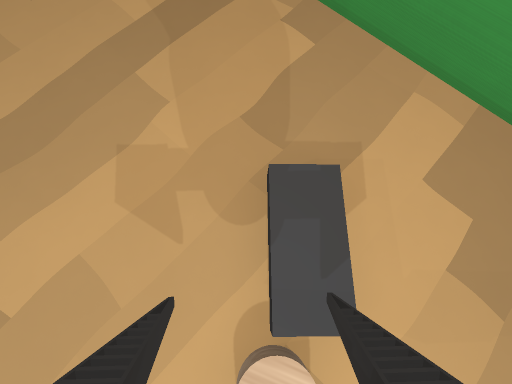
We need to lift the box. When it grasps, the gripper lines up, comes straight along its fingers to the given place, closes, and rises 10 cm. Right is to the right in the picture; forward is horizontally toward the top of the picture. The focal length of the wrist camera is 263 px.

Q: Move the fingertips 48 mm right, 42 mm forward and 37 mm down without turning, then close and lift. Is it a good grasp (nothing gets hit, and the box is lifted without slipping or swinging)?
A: Yes.

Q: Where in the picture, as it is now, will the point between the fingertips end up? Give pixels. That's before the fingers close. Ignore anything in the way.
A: (307, 242)

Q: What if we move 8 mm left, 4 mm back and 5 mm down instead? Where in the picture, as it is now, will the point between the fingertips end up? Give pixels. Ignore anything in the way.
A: (238, 304)

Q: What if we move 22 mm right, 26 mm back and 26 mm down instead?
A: (280, 335)

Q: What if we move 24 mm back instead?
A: (250, 340)

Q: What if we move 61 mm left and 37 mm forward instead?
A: (164, 243)
